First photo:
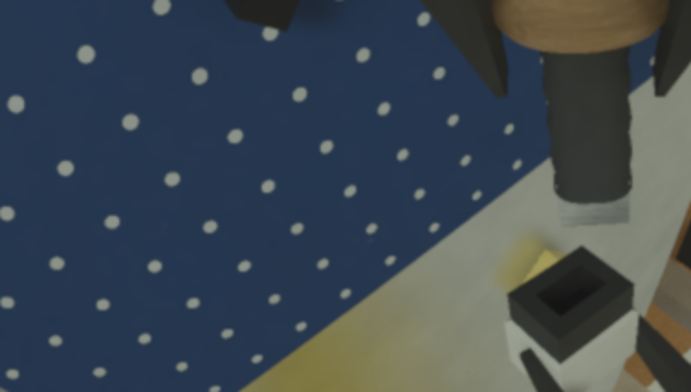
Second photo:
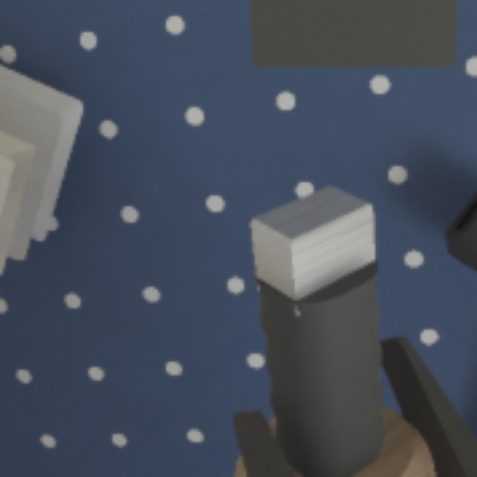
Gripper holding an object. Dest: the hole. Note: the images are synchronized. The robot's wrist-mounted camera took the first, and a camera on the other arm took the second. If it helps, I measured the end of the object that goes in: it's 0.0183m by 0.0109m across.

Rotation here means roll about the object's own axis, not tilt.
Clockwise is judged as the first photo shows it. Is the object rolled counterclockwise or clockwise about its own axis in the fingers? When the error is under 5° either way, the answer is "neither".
neither

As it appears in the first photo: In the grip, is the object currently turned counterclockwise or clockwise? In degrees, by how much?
0°
